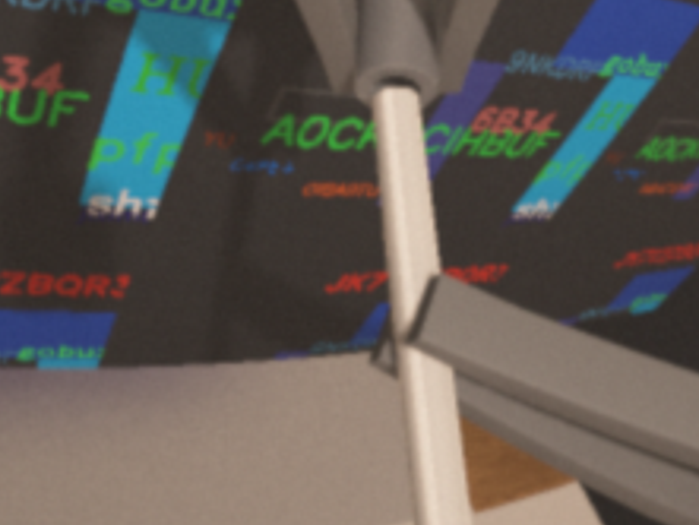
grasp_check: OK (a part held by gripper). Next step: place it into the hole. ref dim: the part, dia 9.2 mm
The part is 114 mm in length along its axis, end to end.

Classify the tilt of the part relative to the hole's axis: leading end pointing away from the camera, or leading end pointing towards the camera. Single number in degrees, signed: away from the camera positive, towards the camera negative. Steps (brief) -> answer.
If it were straight, the part would be seen about 57° from end-on
It's seen about 60° from end-on
Its tail end leans 60 - 57 = 3° away from the camera, so its leading end points towards the camera
So: -3

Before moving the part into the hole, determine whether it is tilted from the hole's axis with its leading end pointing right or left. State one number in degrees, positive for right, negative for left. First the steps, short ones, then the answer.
Leading end at [394, 99]
50 mm back along its center line: [421, 341]
If it were straight, that would be at [391, 339]
The difference has a component of 30.7 px right
At about 5.76 px/mm, that's 30.7 / 5.76 = 5.3 mm
Its tail end leans asin(5.3 / 50) = 6° that way, so its leading end points left
So: -6

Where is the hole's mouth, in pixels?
[395, 90]

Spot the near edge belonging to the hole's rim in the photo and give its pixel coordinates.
[396, 76]

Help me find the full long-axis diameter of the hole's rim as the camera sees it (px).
51 px

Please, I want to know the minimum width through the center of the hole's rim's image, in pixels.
28 px

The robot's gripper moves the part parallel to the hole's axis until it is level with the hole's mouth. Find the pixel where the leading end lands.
[394, 89]

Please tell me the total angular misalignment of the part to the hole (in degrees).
7°
